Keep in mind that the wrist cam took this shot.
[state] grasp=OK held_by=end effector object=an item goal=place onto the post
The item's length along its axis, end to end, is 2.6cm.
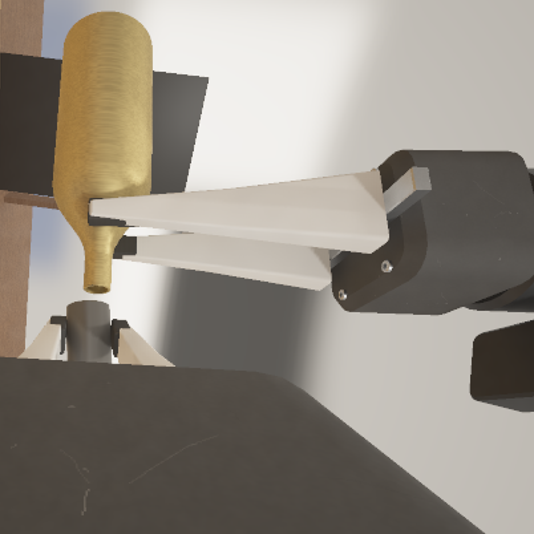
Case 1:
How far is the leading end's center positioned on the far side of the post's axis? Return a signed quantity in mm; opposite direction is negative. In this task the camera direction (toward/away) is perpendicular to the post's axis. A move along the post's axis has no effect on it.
-4

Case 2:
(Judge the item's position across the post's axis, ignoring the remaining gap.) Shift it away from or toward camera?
Away

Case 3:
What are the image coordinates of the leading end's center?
(88, 306)

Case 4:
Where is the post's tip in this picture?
(97, 289)

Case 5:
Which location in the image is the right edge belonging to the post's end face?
(111, 290)

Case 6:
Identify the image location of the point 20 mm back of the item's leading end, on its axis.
(89, 352)

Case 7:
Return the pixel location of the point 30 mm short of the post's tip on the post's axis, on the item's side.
(94, 356)

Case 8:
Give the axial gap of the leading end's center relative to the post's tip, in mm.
9 mm

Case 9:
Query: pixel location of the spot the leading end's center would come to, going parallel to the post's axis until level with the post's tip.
(89, 286)

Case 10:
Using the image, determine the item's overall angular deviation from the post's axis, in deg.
4°
